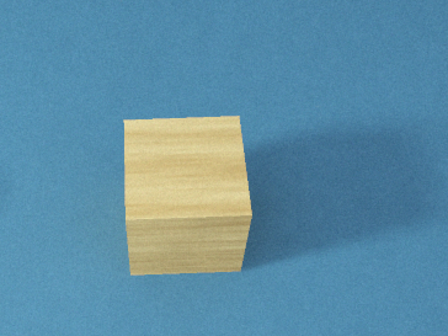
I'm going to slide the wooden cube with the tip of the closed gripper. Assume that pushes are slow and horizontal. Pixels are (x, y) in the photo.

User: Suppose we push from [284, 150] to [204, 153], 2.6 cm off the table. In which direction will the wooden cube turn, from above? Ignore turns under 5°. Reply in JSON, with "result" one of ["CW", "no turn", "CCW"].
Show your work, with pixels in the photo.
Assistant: In the photo, it goes mostly left.
The center of mass is at [183, 197].
The push's line passes above the center of mass.
Pushing left, above the center of mass, turns it counterclockwise.
Answer: {"result": "CCW"}
